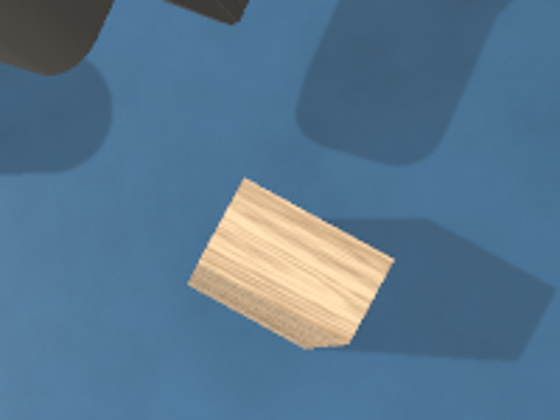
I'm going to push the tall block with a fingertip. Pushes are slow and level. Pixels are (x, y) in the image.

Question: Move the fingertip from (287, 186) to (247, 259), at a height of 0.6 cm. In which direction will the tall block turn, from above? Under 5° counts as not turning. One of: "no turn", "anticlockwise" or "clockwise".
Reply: anticlockwise
